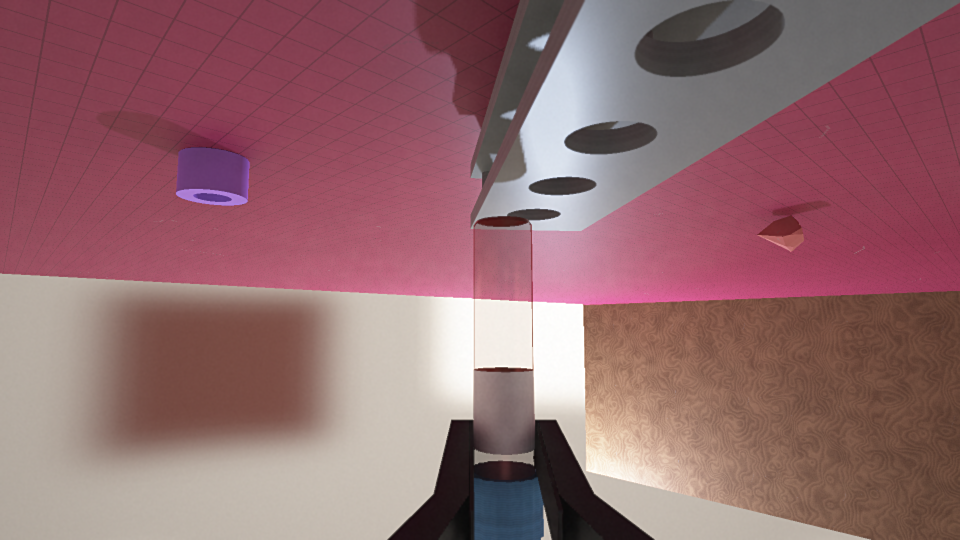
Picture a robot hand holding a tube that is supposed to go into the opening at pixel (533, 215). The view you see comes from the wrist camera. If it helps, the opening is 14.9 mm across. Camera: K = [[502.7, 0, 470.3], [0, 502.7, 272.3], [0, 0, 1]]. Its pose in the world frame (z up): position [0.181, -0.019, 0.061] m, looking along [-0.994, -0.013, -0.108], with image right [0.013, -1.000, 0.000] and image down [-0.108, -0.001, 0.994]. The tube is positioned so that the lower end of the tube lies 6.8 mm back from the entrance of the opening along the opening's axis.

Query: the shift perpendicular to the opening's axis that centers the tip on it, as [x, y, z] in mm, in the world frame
[-23.0, -10.5, 0.0]
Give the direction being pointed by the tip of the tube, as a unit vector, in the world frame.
[0.00, 0.00, -1.00]
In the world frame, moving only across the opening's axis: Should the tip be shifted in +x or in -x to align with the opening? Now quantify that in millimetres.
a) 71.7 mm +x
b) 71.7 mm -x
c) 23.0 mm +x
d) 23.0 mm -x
d
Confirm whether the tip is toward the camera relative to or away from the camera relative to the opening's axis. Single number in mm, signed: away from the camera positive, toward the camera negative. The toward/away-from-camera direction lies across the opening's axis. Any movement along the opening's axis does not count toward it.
-24.1
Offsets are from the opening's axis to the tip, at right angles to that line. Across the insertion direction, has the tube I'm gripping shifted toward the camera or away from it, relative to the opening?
It has shifted toward the camera.
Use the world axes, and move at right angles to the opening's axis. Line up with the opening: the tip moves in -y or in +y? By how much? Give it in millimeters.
-y, 10.5 mm
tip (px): [502, 221]
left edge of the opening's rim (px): [506, 215]
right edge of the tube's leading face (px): [528, 221]
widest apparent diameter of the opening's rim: 54 px
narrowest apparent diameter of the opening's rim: 12 px
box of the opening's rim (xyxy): [506, 208, 560, 220]
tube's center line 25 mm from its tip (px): [503, 331]
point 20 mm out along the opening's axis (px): [534, 286]
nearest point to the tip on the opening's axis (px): [534, 239]
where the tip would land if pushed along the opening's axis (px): [502, 192]
